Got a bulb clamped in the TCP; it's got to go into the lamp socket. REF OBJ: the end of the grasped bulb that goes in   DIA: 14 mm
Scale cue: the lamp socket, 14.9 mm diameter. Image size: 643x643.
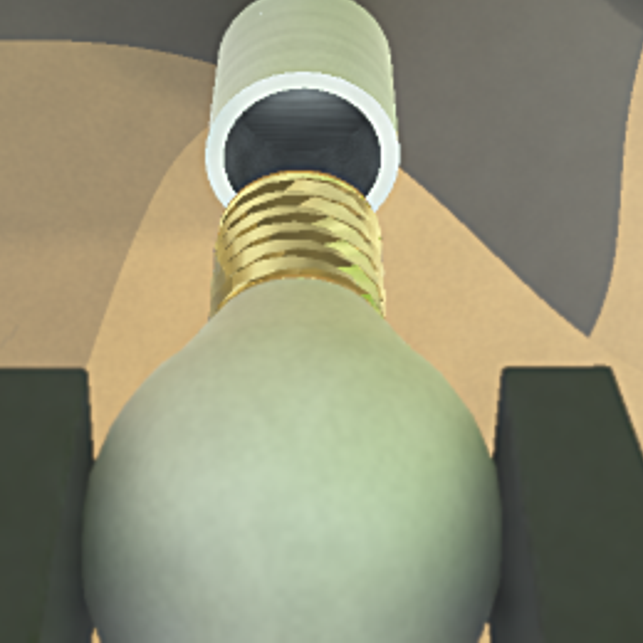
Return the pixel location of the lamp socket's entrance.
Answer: (302, 158)
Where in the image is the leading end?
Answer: (298, 232)
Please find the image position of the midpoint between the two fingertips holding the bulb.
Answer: (295, 476)
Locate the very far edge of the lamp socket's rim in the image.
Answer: (301, 225)
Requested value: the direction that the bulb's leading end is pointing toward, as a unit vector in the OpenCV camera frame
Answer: [-0.05, -0.47, 0.88]
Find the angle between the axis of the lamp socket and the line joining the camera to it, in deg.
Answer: 31
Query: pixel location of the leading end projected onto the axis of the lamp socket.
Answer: (300, 253)
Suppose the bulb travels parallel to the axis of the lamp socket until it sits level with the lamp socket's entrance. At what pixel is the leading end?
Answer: (301, 138)
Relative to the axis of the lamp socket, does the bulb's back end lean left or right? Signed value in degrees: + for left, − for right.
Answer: 0
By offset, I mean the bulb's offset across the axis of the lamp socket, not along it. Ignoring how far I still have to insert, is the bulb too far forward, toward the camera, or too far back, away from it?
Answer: It's too far forward.
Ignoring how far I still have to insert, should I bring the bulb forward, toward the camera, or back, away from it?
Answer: I should bring it back.
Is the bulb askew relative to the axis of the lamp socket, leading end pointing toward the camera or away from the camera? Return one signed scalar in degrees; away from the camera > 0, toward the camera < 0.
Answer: -5
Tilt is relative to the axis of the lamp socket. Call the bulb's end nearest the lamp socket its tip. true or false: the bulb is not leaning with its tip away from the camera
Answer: true
